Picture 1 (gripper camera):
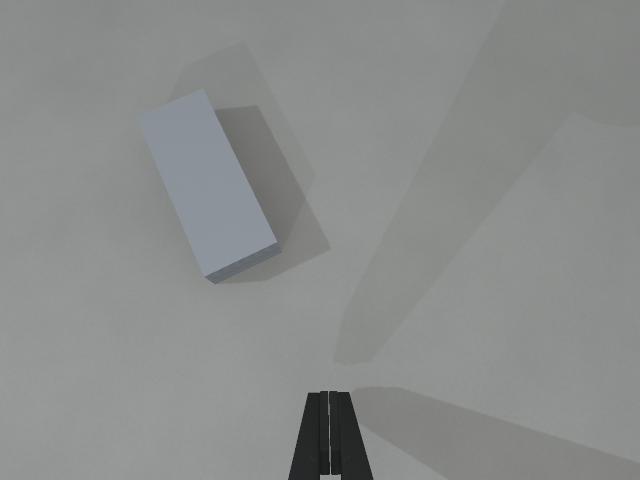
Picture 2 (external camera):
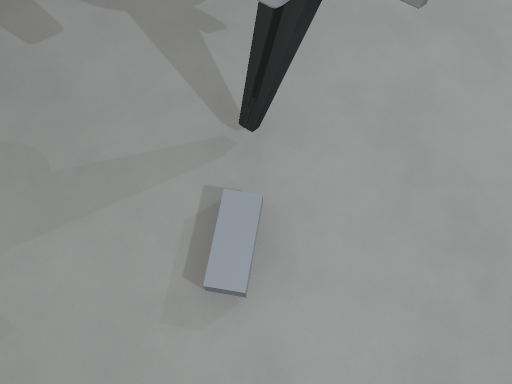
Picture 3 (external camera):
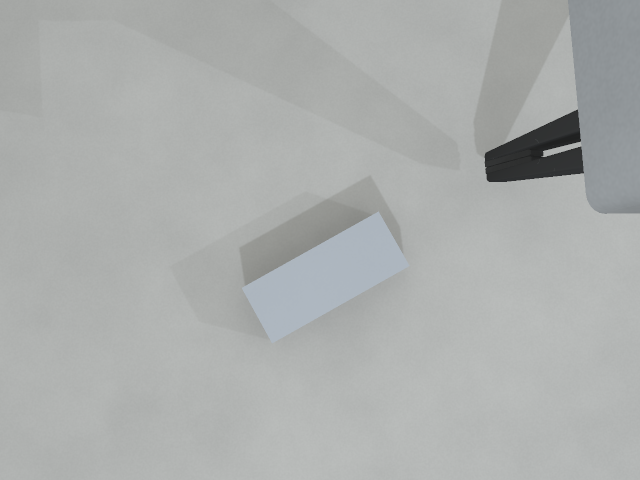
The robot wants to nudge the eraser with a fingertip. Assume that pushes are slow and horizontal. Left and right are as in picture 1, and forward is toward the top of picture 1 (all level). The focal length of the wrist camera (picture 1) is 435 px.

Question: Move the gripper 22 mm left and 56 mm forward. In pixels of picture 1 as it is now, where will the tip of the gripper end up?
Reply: (254, 204)

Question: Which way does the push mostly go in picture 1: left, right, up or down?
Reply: up

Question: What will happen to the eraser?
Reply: It slides, and turns counterclockwise by about 10° (seen from above).
